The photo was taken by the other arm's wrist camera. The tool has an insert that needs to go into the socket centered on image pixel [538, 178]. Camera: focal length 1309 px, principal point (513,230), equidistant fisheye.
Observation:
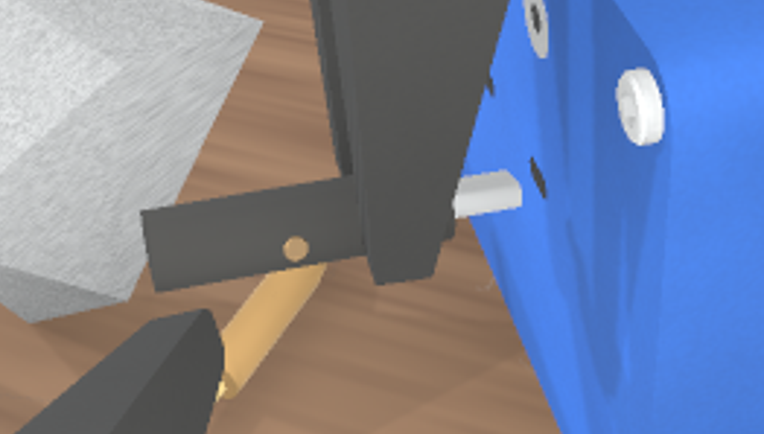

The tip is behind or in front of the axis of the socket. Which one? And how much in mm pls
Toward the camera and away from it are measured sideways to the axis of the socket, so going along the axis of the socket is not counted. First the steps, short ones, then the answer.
Tip at (512,188), socket at (538,178)
Gap along the axis ≈ 5.7 mm
Pushed straight in, it lands at (558,178)
Its miss has a component of 19.8 px toward the viewer
Scale that way ≈ 1.92 px/mm
Offset = 19.8 / 1.92 = 10.3 mm
=> 10.3 mm in front
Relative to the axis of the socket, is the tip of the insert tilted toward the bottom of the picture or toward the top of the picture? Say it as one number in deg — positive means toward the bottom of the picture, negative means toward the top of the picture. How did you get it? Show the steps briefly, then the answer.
Tip at (512,188)
30 mm back along its center line: (264,231)
If it were straight, that would be at (263,239)
The difference has a component of 8.0 px toward the top of the picture
At about 8.77 px/mm, that's 8.0 / 8.77 = 0.9 mm
Its tail end leans asin(0.9 / 30) = 2° that way, so its tip points toward the bottom of the picture
=> 2
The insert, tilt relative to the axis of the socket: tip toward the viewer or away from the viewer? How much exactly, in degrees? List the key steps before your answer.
If it were straight, the insert would be seen about 78° from end-on
It's seen about 71° from end-on
Its tail end leans 78 - 71 = 7° toward the viewer, so its tip points away from the viewer
=> 7° away
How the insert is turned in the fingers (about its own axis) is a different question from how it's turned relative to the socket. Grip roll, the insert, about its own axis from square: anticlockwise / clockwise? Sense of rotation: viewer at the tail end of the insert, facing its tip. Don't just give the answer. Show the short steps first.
Across its tip, its midline runs from (512,175) to (513,200)
Square in the fingers, that would run from (513,177) to (512,198)
So it's rolled about 15° anticlockwise
=> Anticlockwise
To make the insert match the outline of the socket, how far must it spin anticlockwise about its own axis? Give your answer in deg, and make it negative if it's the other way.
-15
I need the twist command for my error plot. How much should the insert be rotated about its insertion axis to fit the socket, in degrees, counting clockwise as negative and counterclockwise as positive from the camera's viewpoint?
-15°
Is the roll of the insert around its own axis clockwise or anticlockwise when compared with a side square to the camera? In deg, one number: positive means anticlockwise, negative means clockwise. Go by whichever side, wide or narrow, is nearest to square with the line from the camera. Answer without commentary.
-24
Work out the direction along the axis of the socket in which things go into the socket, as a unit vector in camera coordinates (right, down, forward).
[0.96, -0.20, 0.20]
